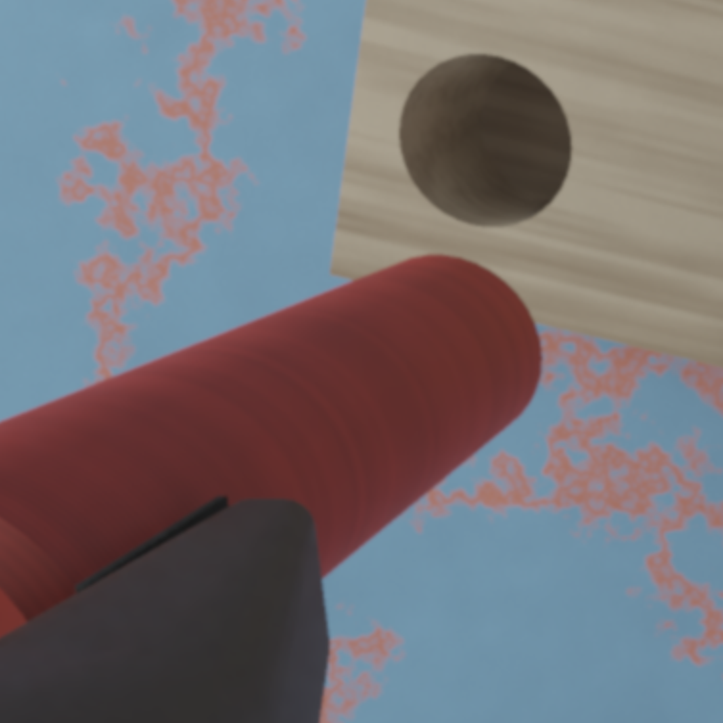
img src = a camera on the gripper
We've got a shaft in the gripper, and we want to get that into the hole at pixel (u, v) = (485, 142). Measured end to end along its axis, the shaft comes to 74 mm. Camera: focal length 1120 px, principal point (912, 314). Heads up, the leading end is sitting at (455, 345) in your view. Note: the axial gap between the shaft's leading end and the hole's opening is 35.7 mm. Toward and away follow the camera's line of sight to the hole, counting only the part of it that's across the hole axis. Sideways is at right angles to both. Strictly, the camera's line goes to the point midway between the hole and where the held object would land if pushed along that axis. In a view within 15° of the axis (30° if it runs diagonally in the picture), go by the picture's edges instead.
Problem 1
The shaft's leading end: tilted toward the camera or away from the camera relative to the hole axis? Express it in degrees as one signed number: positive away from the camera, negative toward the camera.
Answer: -4.6
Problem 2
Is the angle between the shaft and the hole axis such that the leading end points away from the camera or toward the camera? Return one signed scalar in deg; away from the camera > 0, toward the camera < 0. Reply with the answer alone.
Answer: -4.6
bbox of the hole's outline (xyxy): [399, 54, 571, 227]
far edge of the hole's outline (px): (408, 173)
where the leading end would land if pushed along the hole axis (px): (545, 288)
